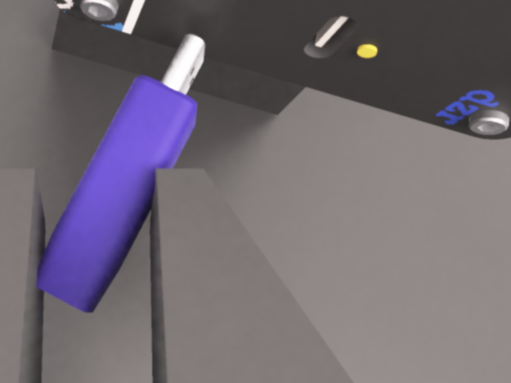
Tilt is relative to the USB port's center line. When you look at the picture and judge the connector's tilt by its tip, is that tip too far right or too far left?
The tip is too far right.
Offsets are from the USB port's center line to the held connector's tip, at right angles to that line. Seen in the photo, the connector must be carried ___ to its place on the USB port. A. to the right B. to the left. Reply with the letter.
A
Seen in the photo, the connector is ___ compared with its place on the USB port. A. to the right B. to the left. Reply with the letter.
B
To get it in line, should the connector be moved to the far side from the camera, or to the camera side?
To the camera side, 4.4 mm.
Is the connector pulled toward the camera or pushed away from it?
pushed
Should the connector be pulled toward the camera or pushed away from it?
pulled
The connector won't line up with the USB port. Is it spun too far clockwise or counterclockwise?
It's spun 11° too far counterclockwise.
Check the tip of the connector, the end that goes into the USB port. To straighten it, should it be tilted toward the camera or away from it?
Away from it
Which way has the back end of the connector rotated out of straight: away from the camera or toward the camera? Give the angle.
Away from the camera, 10°
